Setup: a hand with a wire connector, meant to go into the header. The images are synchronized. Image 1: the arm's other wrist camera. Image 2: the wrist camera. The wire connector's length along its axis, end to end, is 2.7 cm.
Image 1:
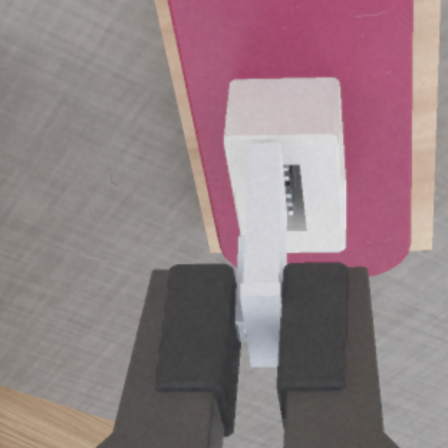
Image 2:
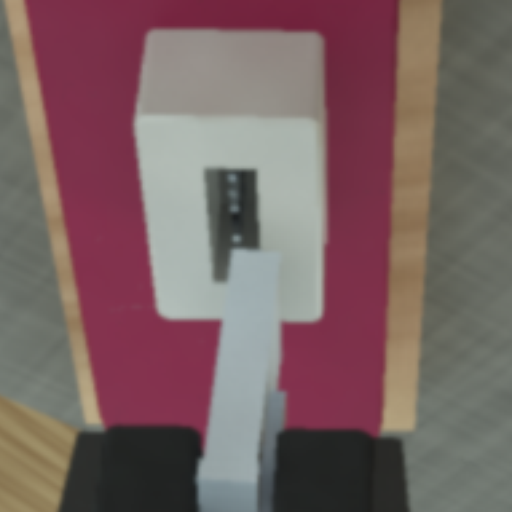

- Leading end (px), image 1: (268, 177)
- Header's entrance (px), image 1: (287, 199)
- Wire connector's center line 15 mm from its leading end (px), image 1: (266, 259)
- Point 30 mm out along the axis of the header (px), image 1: (277, 366)
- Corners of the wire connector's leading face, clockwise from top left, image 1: (248, 142), (280, 141), (286, 210), (257, 211)
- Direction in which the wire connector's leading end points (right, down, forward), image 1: [-0.02, -0.81, 0.59]
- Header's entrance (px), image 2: (233, 228)
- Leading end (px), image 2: (257, 302)
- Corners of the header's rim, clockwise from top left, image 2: (203, 167), (256, 168), (262, 284), (212, 282)
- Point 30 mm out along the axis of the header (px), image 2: (212, 488)
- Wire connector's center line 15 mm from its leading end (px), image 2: (242, 425)
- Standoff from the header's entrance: 2.4 mm
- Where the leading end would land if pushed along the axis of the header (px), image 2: (258, 283)
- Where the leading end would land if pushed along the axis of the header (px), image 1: (269, 165)
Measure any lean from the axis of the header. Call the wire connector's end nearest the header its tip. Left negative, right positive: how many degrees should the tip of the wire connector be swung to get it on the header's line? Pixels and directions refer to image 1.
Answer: 2°
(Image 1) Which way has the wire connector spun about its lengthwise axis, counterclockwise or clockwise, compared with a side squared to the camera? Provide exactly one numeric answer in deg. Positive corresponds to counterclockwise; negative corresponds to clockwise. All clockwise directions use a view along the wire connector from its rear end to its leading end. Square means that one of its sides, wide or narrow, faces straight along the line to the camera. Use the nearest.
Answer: +5
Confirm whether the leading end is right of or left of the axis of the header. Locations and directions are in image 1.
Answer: Left
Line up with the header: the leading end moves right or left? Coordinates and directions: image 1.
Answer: Right
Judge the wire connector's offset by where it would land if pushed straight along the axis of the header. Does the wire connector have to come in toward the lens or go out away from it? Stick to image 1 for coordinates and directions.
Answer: out
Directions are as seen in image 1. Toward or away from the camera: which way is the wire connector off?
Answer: Toward the camera
